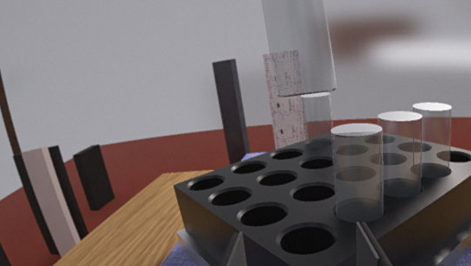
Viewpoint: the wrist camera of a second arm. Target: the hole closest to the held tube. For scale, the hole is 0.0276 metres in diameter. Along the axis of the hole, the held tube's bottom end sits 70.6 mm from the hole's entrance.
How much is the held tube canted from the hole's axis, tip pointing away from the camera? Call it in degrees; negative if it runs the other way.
-6

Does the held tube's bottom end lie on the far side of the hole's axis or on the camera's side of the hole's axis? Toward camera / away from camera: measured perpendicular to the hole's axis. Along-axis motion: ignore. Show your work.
Tip at x=306, y=93, hole at x=306, y=237
Gap along the axis ≈ 70.6 mm
Pushed straight in, it lands at x=319, y=231
Its miss has a component of 4.2 px away from the camera
Scale that way ≈ 1.0 px/mm
Offset = 4.2 / 1.0 = 4.2 mm
Final answer: Far side

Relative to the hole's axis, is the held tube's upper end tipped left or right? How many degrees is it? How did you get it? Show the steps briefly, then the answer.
Tip at x=306, y=93
30 mm back along its center line: x=297, y=28
If it were straight, that would be at x=298, y=27
The difference has a component of 1.5 px left
At about 2.31 px/mm, that's 1.5 / 2.31 = 0.6 mm
Its upper end leans asin(0.6 / 30) = 1° that way, so its tip points right
Final answer: Left, 1°

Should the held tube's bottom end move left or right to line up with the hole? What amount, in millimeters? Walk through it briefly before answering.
Tip at x=306, y=93, hole at x=306, y=237
Gap along the axis ≈ 70.6 mm
Pushed straight in, it lands at x=319, y=231
Its miss has a component of 13.6 px right
Scale that way ≈ 1.95 px/mm
Offset = 13.6 / 1.95 = 7.0 mm
Final answer: Left, 7.0 mm

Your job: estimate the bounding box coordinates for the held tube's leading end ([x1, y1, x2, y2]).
[279, 90, 333, 97]

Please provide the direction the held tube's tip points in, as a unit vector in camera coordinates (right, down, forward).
[0.15, 0.93, 0.33]

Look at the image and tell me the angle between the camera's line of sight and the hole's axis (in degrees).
59°

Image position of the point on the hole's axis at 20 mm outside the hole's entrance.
x=303, y=201

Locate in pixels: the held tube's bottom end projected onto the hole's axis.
x=291, y=96
